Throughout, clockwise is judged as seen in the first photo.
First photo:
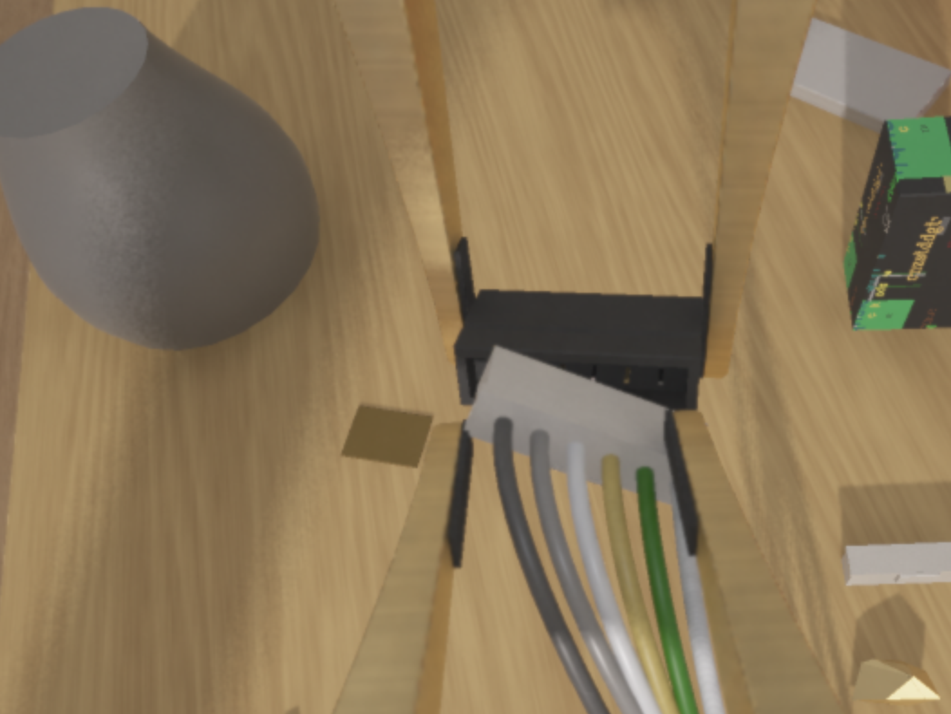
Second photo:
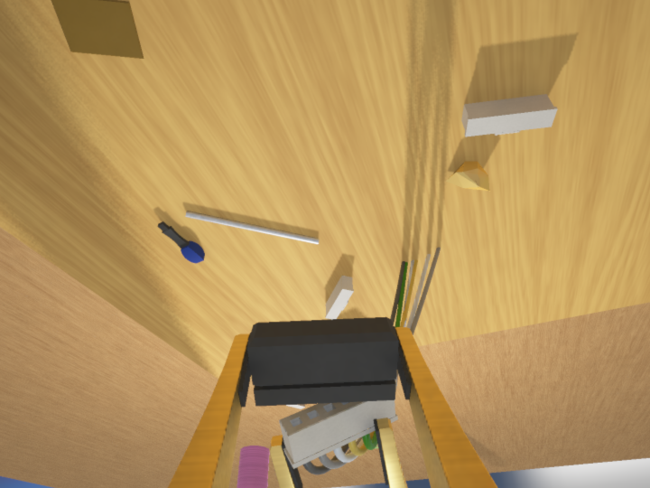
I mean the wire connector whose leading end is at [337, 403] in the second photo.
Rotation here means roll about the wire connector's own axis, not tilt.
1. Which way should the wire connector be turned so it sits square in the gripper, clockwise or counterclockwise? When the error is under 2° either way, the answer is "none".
Counterclockwise

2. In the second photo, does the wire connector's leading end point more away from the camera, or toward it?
Toward
